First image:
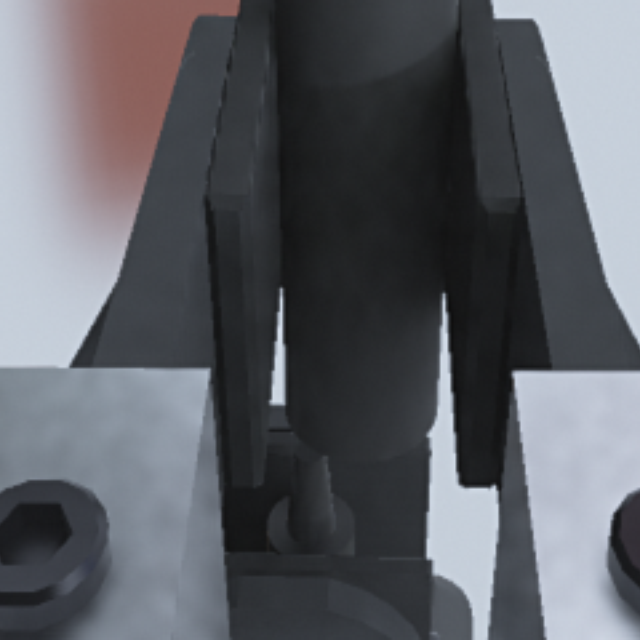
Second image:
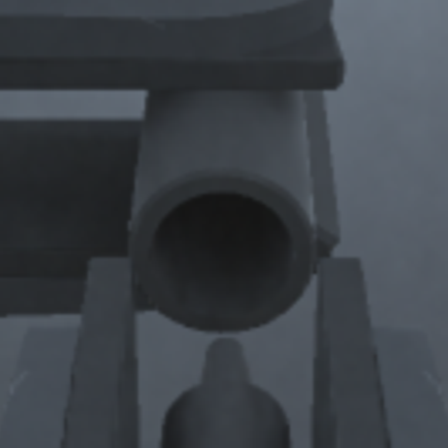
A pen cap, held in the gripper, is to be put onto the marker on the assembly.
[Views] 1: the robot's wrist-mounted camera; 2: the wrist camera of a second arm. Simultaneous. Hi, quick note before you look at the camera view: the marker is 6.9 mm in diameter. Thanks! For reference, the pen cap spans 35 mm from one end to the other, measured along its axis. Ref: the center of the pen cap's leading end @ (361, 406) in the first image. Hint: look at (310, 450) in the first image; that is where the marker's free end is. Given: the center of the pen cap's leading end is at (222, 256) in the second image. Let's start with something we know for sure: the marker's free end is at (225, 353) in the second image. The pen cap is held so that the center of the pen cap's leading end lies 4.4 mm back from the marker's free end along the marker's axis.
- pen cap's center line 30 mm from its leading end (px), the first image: (366, 5)
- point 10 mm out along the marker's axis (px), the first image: (308, 338)
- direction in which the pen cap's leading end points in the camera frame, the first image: [-0.02, 0.89, 0.45]
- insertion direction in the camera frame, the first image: [-0.02, 0.89, 0.46]
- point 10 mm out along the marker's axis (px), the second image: (225, 261)
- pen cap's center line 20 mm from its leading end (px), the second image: (224, 106)
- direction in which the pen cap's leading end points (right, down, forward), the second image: [-0.01, 0.54, -0.84]
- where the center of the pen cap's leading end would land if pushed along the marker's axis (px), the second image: (221, 296)
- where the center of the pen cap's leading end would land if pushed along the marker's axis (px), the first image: (360, 454)

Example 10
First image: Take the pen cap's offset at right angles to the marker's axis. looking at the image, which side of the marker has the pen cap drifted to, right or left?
right

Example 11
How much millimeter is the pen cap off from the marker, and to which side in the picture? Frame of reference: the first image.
3 mm to the right

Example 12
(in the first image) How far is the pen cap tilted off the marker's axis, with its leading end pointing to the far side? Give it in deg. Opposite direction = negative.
0
